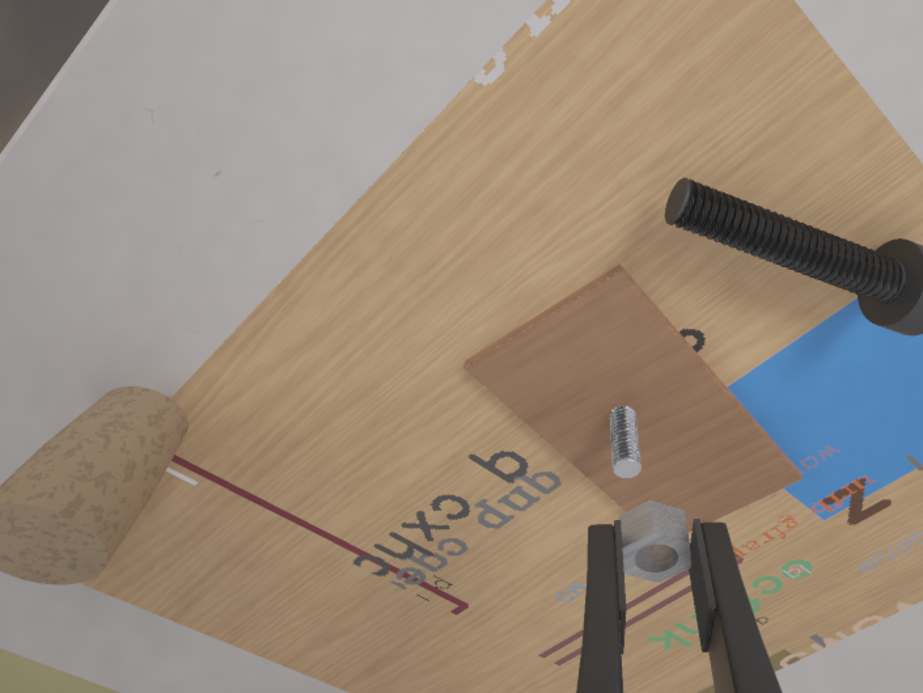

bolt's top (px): [627, 469]
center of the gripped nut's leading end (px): [652, 524]
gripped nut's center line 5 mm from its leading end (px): [655, 549]
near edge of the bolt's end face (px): [626, 459]
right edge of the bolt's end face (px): [641, 468]
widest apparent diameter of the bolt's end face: 28 px
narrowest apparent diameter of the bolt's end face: 19 px
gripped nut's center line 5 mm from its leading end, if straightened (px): [655, 549]
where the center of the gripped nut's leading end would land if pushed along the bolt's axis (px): [637, 389]

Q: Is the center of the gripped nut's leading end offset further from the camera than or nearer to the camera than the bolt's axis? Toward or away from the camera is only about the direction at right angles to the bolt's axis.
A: nearer
